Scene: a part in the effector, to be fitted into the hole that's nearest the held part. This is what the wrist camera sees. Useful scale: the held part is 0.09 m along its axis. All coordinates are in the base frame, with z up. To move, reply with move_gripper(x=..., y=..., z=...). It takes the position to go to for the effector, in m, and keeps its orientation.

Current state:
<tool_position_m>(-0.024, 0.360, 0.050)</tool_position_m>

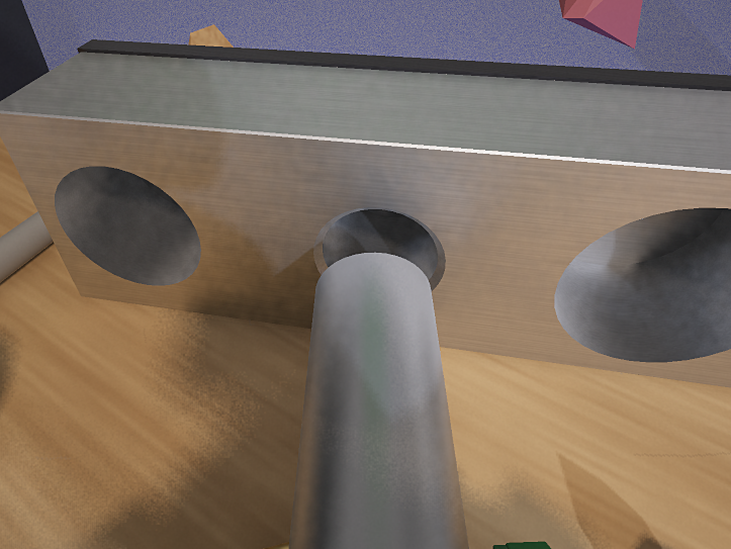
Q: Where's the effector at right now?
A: (-0.024, 0.360, 0.050)
